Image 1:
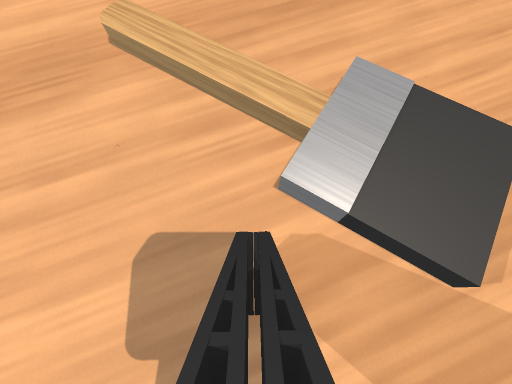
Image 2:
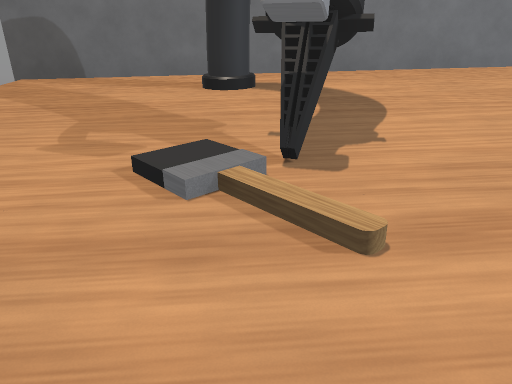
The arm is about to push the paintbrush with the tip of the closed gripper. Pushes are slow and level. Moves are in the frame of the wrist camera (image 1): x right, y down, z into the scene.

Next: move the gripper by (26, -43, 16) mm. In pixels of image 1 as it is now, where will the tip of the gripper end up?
(319, 134)

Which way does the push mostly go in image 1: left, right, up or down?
up

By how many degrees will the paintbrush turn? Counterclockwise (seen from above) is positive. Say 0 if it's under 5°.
0
